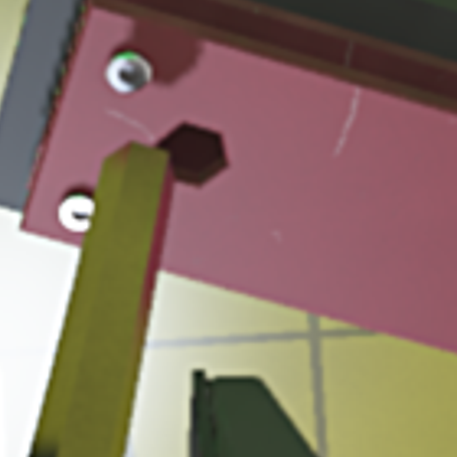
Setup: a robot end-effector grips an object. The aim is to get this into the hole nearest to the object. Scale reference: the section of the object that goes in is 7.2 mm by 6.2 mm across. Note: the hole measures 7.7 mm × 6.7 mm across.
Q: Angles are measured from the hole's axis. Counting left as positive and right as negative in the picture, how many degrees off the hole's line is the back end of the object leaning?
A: 5°

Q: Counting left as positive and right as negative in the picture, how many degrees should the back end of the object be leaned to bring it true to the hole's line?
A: -5°

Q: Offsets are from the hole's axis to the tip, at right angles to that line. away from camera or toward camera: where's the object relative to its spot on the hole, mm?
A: toward camera, 3.2 mm

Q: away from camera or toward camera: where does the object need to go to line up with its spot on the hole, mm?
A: away from camera, 3.2 mm

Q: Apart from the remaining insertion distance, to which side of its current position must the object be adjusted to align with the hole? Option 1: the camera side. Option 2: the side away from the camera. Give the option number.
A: 2

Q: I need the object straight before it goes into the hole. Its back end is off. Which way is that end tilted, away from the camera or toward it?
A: Away from the camera.

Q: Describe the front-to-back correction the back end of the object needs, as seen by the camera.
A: Leaning toward the camera

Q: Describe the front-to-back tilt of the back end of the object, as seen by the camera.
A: Leaning away from the camera

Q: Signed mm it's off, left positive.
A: 4.9 mm
